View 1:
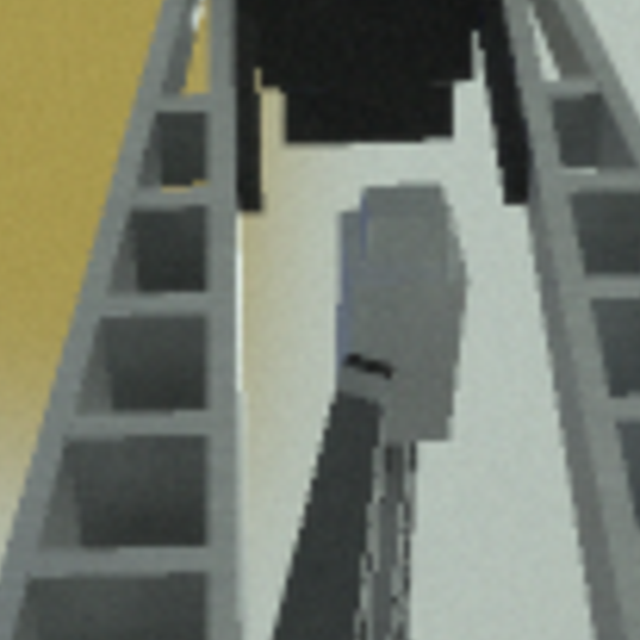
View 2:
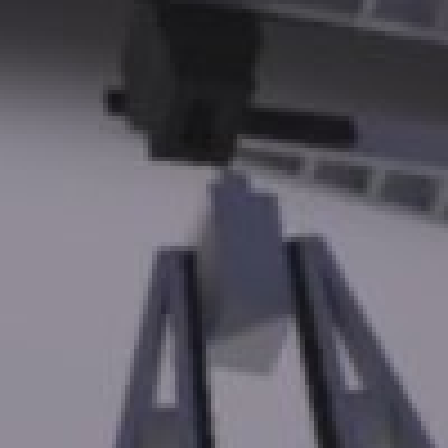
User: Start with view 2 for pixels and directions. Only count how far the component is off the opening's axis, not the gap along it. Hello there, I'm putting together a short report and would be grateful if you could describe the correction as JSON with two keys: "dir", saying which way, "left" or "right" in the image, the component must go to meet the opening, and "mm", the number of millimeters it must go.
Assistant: {"dir": "left", "mm": 1.2}
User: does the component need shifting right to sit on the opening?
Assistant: no
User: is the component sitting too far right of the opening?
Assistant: yes
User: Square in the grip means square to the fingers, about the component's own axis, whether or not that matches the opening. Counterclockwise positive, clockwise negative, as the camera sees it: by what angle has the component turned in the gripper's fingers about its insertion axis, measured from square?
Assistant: -21°
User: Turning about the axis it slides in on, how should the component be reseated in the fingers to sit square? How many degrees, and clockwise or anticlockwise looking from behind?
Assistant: 21 degrees anticlockwise
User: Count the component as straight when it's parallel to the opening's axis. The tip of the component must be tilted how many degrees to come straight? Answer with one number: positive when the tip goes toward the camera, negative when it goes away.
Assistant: +4°
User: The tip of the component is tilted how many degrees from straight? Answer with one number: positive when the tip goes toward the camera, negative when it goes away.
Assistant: -4°
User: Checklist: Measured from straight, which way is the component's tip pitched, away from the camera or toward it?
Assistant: The tip is pitched 4° away from the camera.
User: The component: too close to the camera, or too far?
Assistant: Too far
